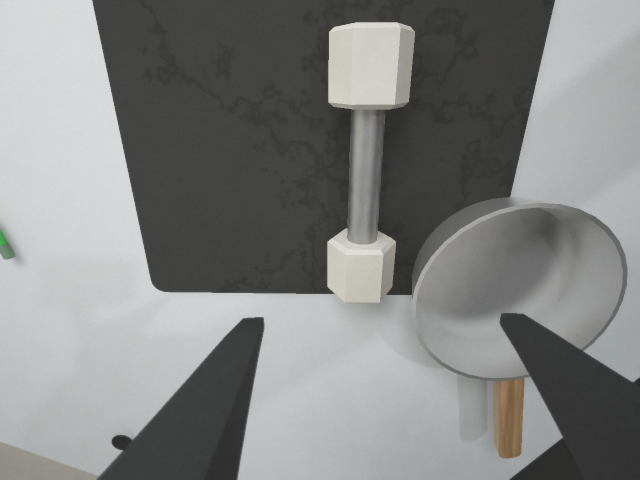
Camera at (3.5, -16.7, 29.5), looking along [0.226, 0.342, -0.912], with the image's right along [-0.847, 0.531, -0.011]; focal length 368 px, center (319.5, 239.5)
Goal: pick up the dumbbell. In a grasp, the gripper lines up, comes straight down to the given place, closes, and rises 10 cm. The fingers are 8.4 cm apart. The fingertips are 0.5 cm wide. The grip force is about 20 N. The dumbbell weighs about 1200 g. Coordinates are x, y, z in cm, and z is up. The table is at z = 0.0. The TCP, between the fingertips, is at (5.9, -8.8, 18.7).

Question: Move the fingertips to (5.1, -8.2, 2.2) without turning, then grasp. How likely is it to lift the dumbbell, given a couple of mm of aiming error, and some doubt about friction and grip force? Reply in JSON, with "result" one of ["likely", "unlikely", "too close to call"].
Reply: {"result": "too close to call"}

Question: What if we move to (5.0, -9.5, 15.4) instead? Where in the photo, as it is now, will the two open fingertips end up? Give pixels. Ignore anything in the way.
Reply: (284, 254) and (482, 250)

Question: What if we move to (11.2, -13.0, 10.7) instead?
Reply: (164, 222) and (316, 219)

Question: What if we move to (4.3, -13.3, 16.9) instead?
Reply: (234, 182) and (475, 176)

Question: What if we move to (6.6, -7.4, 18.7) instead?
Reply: (272, 355) and (497, 352)
